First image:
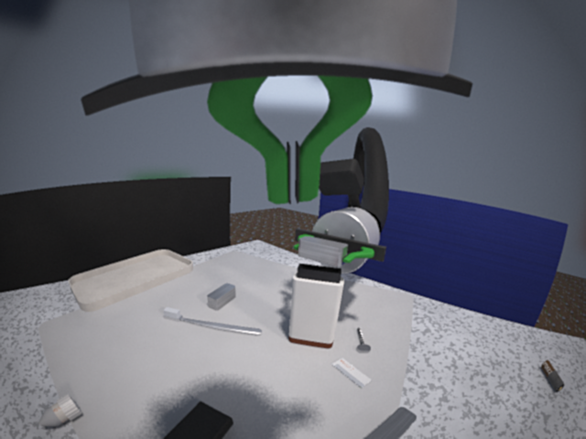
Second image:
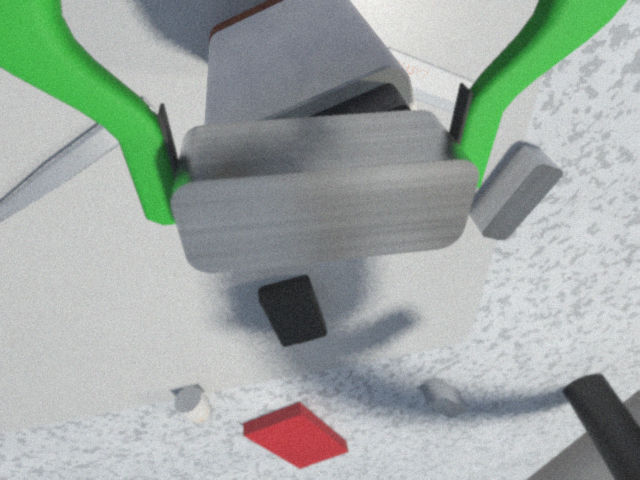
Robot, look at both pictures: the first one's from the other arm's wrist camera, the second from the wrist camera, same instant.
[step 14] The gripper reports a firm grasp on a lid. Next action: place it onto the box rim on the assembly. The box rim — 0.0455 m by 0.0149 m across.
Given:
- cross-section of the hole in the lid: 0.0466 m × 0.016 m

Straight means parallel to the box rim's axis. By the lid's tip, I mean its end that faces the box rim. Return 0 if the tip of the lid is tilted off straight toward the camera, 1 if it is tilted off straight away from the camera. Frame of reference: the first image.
0
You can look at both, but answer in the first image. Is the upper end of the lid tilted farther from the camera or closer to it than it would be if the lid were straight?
farther
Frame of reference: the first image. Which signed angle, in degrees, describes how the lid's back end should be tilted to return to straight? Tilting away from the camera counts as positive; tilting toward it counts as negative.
-2°
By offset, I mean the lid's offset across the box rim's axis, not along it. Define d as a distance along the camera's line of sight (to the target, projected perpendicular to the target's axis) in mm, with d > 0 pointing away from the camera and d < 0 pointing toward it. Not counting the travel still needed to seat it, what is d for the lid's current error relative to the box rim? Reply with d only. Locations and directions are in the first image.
7.5
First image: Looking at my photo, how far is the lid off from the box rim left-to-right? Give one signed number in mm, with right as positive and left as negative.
+0.8 mm
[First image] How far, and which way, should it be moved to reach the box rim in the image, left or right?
0.8 mm left
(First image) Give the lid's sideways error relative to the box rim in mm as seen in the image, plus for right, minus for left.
+0.8 mm
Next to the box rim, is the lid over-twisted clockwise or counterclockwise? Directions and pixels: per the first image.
clockwise
